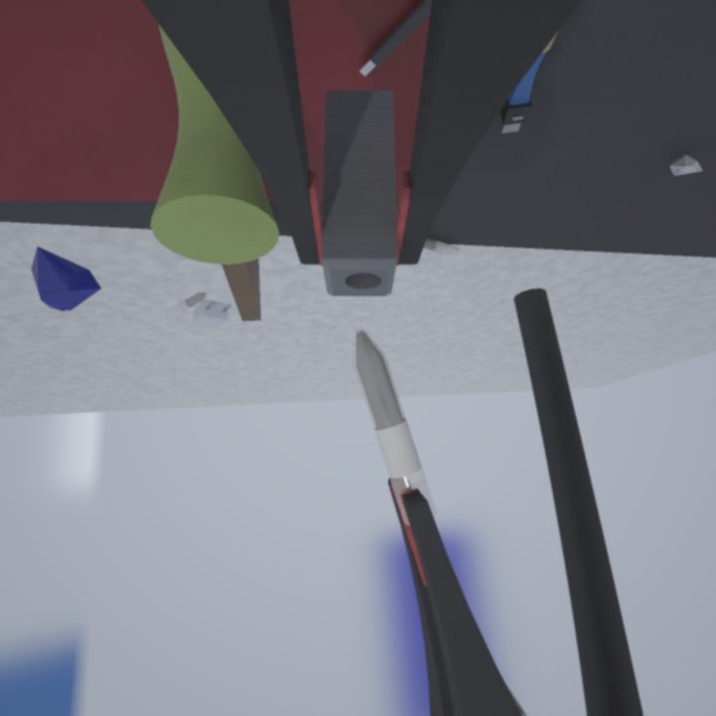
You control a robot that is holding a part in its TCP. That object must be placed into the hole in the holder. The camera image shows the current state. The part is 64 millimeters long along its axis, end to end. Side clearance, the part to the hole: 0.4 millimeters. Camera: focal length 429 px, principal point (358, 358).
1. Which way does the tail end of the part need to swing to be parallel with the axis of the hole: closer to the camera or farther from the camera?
closer
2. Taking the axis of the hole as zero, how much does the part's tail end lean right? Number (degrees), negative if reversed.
18
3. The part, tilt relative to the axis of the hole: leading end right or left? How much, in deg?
18° left
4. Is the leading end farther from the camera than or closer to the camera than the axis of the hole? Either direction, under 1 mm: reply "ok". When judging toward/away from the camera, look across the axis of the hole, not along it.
farther
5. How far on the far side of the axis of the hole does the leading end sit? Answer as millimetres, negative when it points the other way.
7
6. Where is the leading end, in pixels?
(359, 329)
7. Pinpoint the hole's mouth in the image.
(363, 281)
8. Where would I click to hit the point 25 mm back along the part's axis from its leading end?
(383, 403)
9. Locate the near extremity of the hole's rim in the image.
(363, 272)
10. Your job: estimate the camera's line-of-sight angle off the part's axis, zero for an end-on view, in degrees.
89
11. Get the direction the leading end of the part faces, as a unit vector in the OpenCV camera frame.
[-0.31, -0.95, -0.04]
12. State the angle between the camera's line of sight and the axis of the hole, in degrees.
64
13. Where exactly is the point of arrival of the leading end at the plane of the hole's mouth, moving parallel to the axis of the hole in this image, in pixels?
(359, 291)
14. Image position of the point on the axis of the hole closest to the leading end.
(363, 321)
